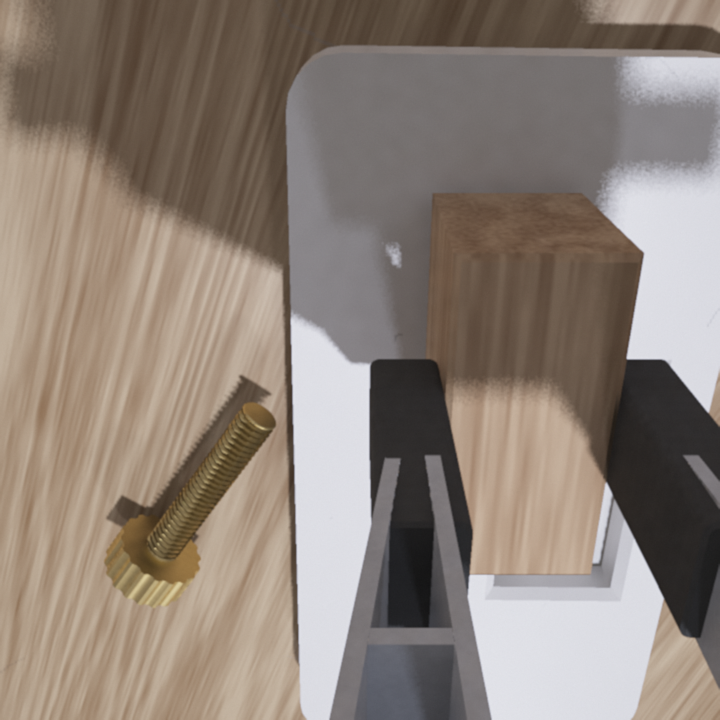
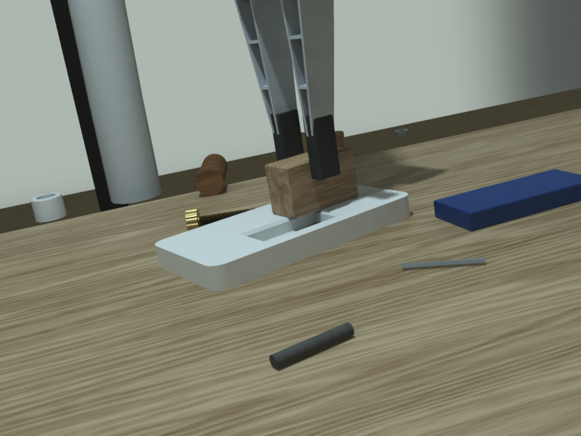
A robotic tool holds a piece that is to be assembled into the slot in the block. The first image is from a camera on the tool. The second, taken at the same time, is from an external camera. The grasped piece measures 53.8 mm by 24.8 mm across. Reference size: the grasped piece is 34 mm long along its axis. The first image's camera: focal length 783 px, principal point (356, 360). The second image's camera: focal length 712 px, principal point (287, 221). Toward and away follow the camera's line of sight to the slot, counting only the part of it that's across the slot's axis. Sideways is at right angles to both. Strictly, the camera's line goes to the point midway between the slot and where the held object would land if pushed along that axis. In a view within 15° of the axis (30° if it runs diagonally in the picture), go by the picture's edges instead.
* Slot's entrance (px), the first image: (570, 489)
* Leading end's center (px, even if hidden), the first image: (493, 337)
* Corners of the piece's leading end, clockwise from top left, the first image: (437, 197), (574, 197), (541, 457), (425, 457)
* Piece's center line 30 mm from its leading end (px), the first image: (525, 421)
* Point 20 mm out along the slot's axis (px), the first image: (598, 555)
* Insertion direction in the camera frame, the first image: [0.00, -0.44, 0.90]
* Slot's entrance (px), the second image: (292, 223)
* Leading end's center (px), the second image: (316, 205)
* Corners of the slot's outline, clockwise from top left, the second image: (244, 233), (314, 209), (339, 214), (267, 240)
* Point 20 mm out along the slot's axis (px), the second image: (287, 192)
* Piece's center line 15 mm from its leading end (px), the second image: (312, 183)
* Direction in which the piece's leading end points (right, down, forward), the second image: [0.15, 0.95, 0.28]
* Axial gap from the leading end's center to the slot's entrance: 0.2 mm
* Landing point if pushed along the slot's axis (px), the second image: (316, 205)
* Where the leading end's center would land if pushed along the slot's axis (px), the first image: (493, 337)

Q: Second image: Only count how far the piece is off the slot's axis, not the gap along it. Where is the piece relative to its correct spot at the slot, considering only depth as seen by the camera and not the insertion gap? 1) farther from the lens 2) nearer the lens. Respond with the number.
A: 1

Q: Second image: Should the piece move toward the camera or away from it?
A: toward

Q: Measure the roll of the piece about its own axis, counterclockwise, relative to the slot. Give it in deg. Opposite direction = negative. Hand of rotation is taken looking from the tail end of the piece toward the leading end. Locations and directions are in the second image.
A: +1

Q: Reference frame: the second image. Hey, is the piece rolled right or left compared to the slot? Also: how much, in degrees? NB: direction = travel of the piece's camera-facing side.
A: Right, 1 degree

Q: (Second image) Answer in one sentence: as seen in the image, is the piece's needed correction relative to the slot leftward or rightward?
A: Its needed correction is leftward.

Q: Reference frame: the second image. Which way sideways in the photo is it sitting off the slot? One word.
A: right
